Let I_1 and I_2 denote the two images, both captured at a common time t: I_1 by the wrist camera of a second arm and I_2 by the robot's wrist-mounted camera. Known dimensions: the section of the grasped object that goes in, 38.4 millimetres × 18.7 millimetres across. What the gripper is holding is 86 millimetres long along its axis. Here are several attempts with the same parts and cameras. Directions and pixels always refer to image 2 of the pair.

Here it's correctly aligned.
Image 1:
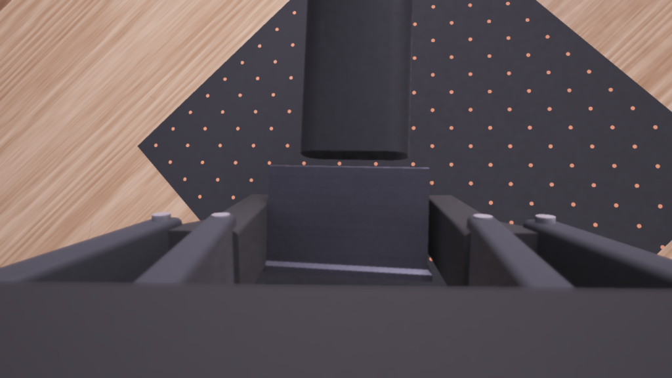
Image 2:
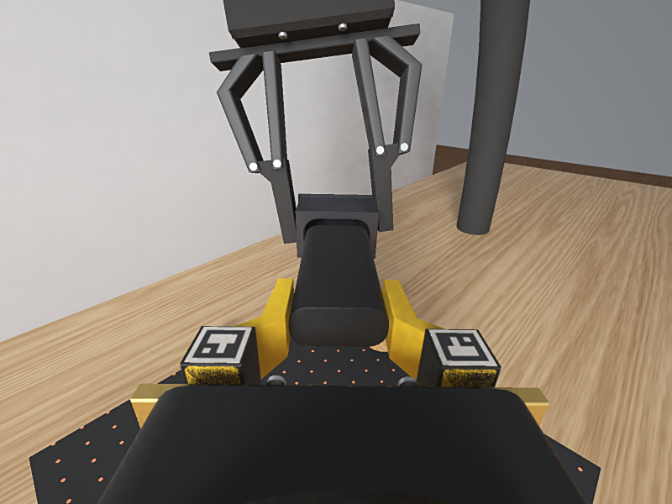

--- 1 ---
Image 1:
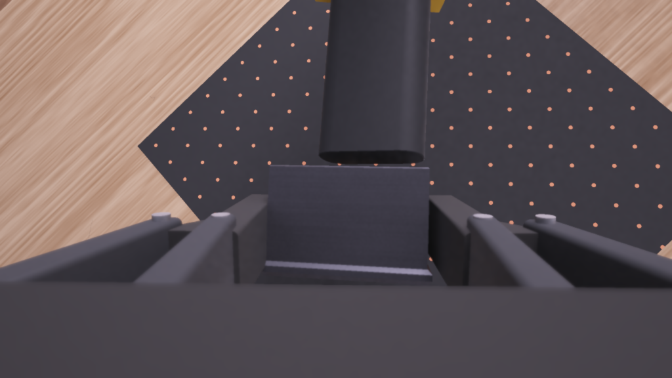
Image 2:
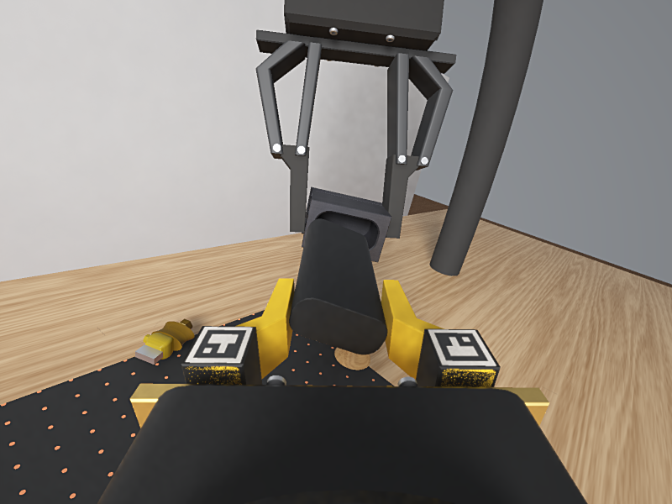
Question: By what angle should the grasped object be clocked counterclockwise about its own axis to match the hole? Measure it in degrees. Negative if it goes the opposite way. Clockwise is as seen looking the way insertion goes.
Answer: +10
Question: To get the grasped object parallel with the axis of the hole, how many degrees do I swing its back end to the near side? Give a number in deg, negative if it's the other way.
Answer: +4
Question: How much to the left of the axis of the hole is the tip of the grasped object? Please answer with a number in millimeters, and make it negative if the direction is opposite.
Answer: +7
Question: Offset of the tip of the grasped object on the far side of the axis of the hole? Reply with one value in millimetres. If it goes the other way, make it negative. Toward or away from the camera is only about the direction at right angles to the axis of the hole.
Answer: +2
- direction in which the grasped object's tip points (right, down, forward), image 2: [0.00, -0.44, 0.90]
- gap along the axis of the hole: 6 mm

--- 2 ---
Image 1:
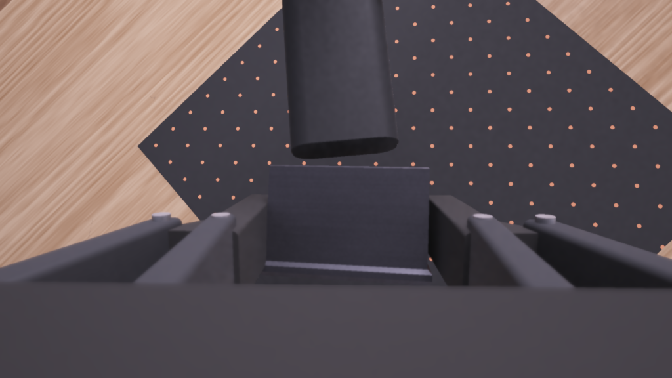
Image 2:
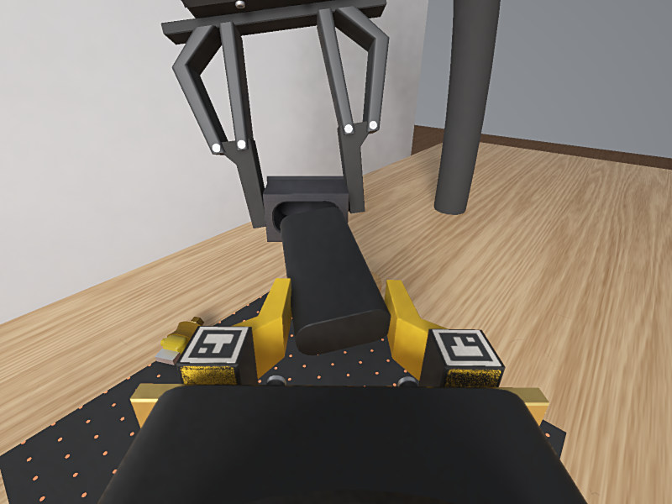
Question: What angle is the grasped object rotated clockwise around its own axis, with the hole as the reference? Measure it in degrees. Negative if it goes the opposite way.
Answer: -8
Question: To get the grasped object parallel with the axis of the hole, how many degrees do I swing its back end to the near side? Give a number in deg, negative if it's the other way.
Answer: +6
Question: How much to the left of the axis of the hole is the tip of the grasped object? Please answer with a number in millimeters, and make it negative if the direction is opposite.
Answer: -4
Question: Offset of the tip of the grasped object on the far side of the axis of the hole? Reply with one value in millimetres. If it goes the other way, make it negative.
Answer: 0
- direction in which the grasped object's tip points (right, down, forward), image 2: [-0.20, -0.57, 0.80]
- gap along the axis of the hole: 8 mm
